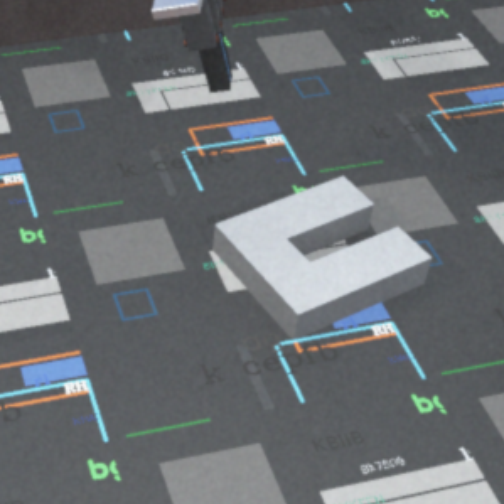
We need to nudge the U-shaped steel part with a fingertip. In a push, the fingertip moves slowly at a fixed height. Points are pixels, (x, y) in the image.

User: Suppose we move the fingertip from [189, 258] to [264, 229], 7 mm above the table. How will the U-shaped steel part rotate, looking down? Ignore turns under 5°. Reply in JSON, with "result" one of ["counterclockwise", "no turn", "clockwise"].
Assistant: {"result": "clockwise"}
